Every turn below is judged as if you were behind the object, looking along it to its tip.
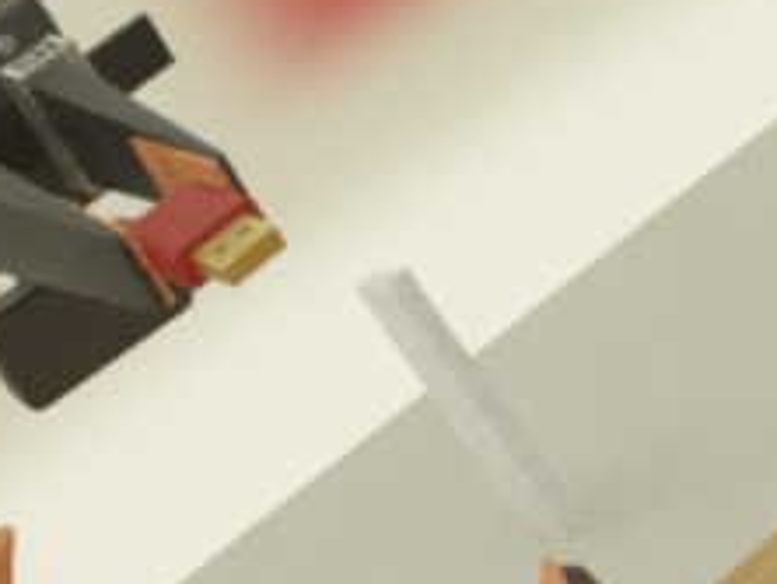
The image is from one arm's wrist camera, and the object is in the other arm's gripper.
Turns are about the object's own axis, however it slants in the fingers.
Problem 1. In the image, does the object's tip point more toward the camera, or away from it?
toward
